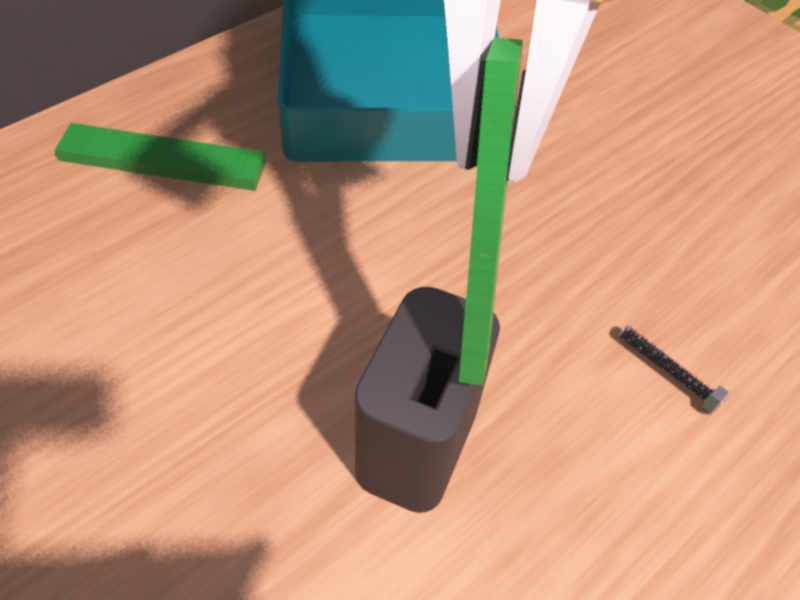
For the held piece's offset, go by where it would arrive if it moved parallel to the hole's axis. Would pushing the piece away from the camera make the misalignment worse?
Yes
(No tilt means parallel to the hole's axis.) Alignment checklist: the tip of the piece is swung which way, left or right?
right
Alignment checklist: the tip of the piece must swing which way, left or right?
left
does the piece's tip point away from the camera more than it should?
no
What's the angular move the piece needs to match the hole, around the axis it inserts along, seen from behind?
11 degrees clockwise
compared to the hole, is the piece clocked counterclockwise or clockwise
counterclockwise
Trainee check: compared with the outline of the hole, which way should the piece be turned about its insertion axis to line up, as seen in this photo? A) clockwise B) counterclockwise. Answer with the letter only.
A
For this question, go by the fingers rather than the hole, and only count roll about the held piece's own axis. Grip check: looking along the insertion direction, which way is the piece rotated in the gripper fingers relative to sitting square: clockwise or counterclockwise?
Counterclockwise
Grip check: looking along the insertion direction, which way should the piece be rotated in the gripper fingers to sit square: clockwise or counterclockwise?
Clockwise
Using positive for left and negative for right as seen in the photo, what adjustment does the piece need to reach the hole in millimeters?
+13 mm
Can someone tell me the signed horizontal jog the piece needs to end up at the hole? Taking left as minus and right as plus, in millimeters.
-13 mm
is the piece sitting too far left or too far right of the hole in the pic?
too far right
